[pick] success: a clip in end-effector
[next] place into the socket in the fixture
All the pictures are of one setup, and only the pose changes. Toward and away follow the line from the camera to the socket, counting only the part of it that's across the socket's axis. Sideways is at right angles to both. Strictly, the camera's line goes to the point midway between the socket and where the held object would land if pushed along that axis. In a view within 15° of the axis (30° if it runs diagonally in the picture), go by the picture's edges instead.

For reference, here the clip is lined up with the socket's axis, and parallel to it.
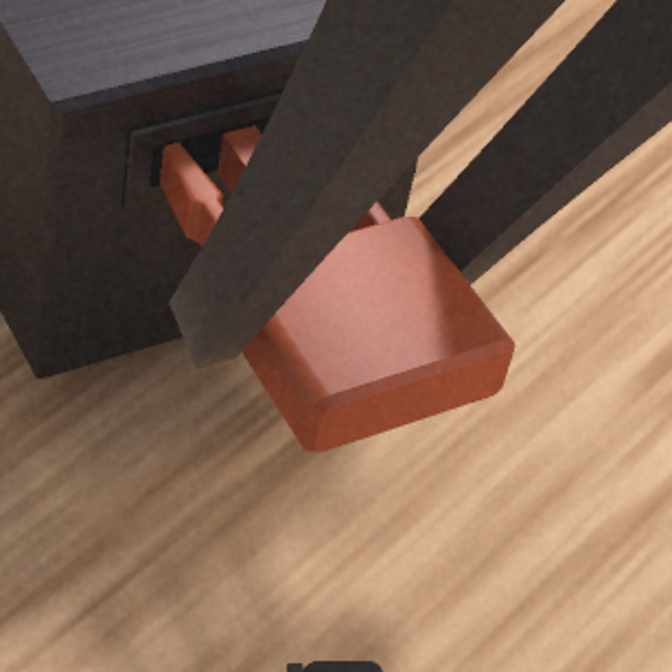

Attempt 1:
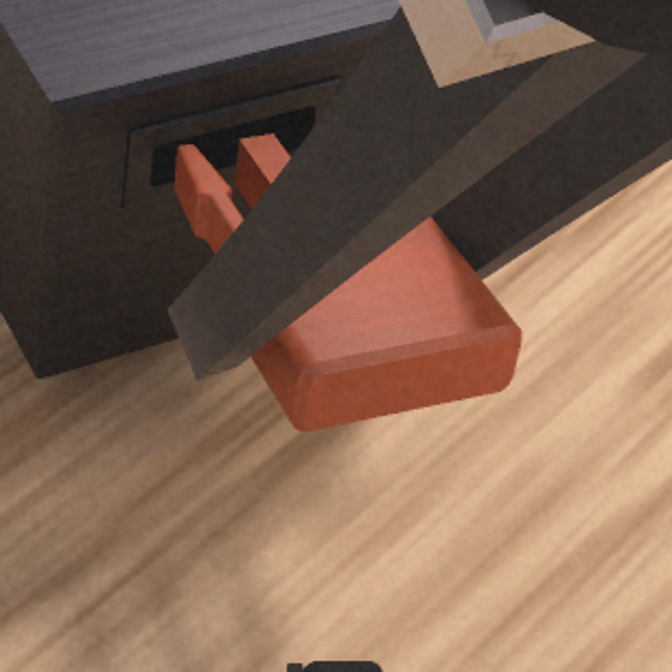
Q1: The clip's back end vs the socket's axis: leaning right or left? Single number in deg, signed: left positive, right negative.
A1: 0

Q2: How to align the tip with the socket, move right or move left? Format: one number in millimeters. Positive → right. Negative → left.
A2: -1.1

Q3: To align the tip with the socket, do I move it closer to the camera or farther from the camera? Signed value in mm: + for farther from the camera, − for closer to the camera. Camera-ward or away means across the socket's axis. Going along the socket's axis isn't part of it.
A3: 1.6

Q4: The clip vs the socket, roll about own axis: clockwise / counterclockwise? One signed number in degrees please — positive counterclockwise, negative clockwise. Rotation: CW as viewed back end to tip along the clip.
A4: -2
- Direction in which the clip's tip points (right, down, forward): [-0.33, -0.57, 0.75]

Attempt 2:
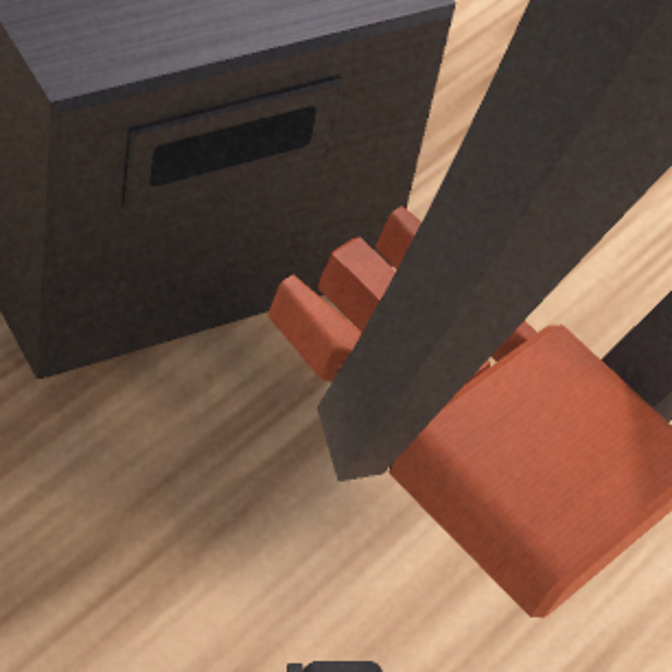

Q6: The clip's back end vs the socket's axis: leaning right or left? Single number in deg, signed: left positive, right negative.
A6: -10

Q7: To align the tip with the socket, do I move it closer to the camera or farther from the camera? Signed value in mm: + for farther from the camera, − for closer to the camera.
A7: 5.7

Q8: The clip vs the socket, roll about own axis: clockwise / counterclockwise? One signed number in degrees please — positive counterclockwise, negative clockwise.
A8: -2
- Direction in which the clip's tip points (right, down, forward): [-0.64, -0.66, 0.38]

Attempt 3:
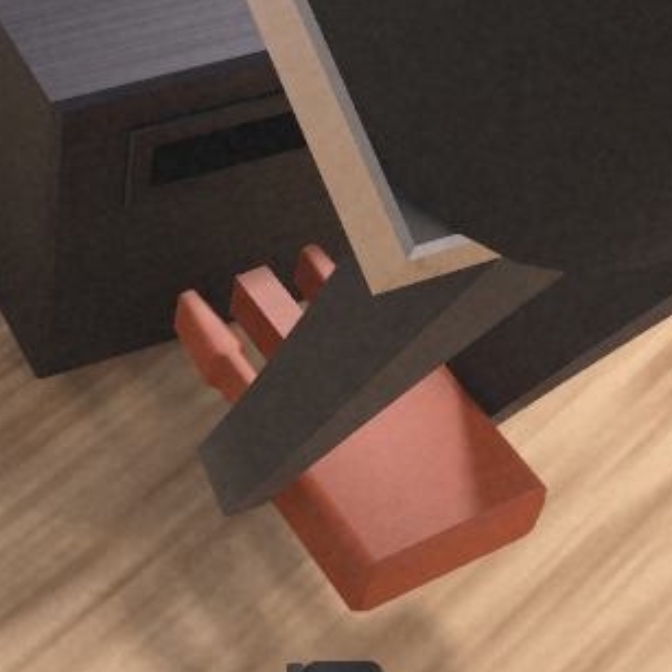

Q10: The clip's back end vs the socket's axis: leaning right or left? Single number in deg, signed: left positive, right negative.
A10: -4

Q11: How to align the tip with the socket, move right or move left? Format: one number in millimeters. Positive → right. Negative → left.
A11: 8.7

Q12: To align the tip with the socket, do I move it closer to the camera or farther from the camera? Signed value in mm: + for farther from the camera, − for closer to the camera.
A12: -9.2

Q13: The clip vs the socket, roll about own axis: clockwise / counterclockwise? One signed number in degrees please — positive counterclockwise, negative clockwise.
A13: 0
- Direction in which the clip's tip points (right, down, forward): [-0.49, -0.66, 0.56]

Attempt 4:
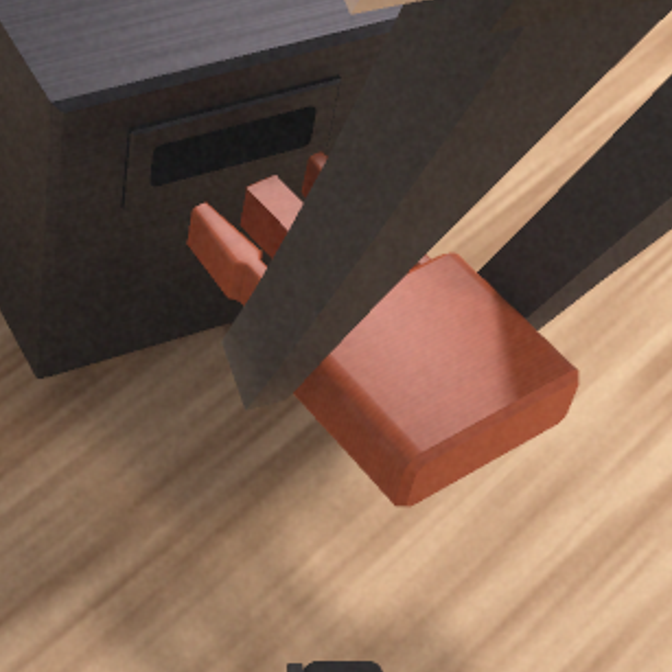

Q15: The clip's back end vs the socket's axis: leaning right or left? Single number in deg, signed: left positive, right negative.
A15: -8

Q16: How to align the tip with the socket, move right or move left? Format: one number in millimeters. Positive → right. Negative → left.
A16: 1.5

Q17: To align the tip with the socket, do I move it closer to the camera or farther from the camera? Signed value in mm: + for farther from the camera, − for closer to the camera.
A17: -2.5

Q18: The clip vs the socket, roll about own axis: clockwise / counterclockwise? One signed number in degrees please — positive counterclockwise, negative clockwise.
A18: 0
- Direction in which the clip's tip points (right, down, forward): [-0.56, -0.63, 0.54]

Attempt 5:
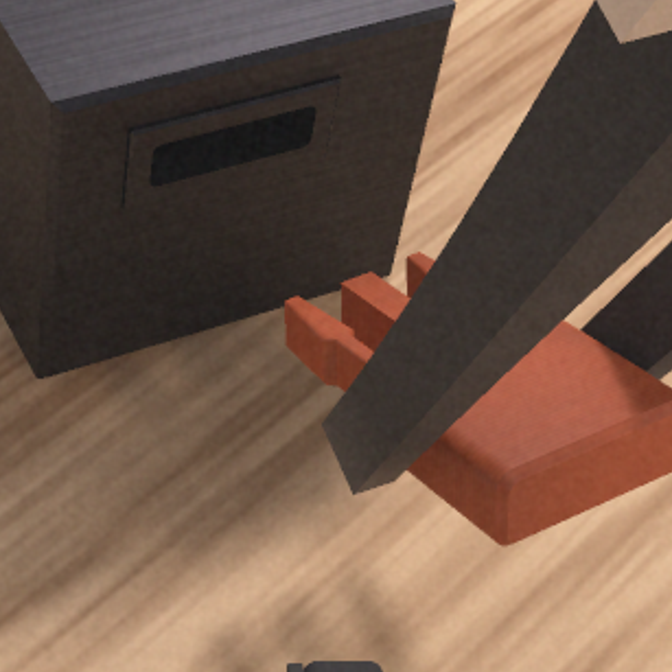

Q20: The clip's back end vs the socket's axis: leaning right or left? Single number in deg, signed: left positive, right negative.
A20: -13

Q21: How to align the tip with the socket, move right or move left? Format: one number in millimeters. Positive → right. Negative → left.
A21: -1.2

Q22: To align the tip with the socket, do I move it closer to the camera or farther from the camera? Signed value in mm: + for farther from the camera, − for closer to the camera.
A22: -10.7

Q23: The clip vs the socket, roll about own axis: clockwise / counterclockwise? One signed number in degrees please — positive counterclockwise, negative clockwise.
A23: 0
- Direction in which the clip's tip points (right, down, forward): [-0.48, -0.39, 0.79]

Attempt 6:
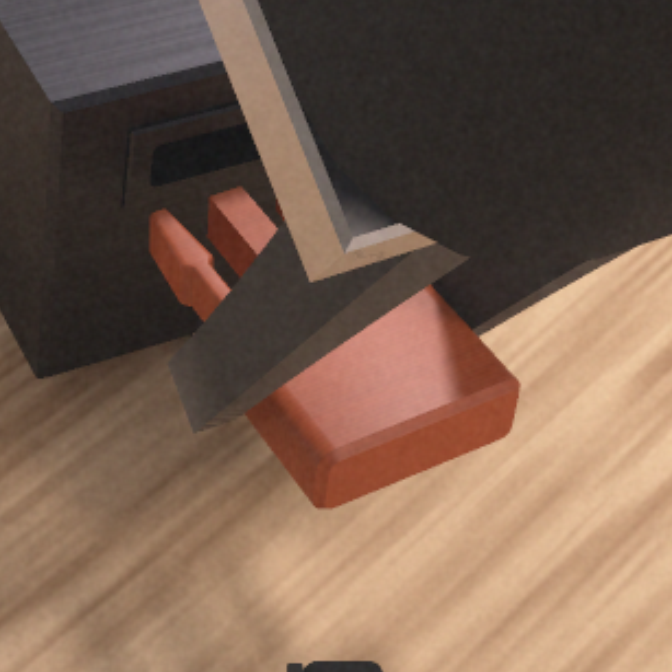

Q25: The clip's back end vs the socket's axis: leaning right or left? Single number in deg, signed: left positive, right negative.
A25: -4

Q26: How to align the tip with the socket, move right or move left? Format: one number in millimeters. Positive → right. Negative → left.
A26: 5.7

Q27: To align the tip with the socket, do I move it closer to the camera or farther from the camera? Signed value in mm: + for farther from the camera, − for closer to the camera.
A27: -1.5

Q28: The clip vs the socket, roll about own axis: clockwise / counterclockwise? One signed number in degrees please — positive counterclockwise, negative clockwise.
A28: 2
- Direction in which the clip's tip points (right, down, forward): [-0.46, -0.60, 0.66]

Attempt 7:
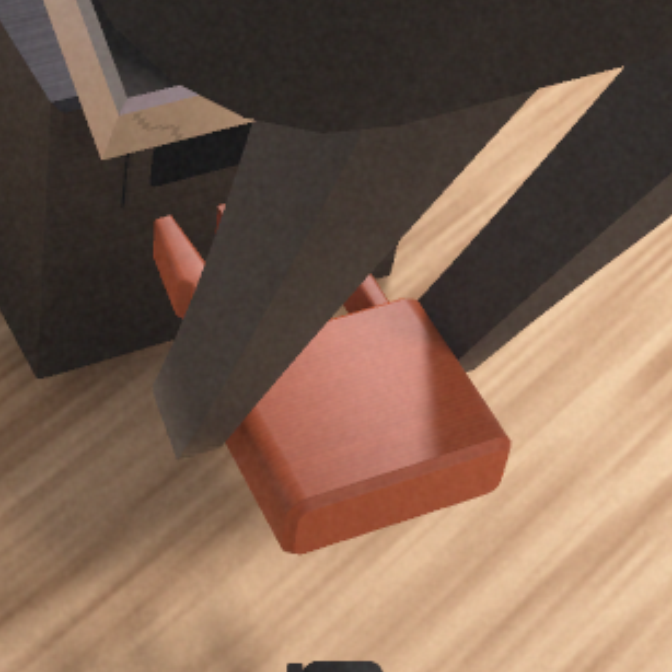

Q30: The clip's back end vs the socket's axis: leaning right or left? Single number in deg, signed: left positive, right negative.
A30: 3

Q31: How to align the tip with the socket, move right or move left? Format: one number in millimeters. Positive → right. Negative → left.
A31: 5.2

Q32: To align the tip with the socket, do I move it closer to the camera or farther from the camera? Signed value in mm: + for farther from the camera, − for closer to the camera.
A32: 3.7

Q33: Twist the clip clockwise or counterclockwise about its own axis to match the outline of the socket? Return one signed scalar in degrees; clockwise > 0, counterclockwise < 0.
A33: 3
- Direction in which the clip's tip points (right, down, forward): [-0.36, -0.68, 0.64]
